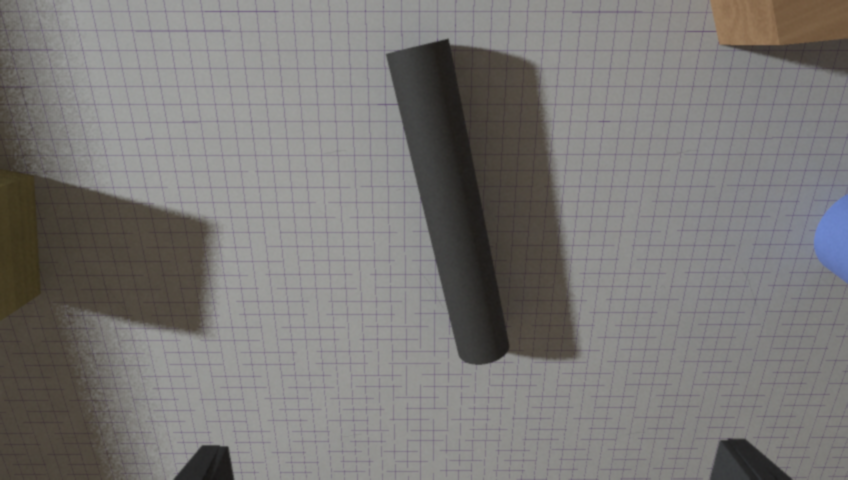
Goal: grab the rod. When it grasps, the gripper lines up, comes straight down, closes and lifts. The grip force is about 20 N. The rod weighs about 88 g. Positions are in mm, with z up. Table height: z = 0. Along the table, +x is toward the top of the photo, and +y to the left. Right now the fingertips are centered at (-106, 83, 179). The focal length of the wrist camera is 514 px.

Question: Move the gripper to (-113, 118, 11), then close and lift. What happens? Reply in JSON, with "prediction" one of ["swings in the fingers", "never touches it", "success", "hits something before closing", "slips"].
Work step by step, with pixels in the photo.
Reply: Open fingertips: (276, 214) and (457, 213)
Their height above the table: 11 mm
Way in: a finger hits the rod at (460, 233).
Answer: {"prediction": "hits something before closing"}

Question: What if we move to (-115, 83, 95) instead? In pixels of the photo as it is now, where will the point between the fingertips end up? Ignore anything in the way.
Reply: (448, 296)
